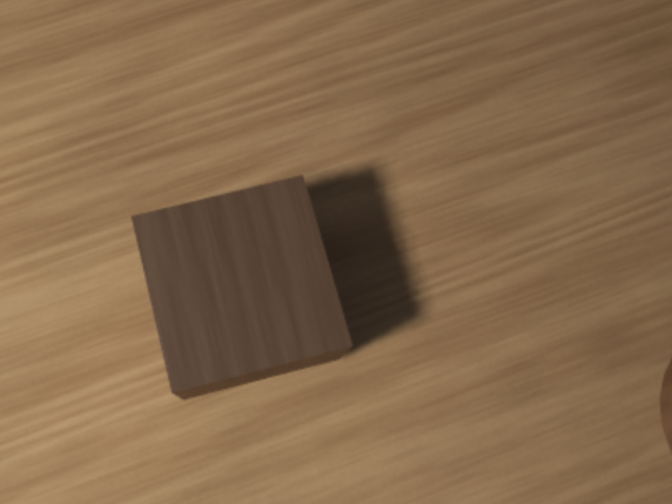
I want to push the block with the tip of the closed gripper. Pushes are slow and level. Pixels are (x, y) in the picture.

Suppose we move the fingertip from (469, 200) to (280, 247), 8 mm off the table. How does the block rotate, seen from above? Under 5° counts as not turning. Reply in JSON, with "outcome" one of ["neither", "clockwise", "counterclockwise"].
{"outcome": "counterclockwise"}

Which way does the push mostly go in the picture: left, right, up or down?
left
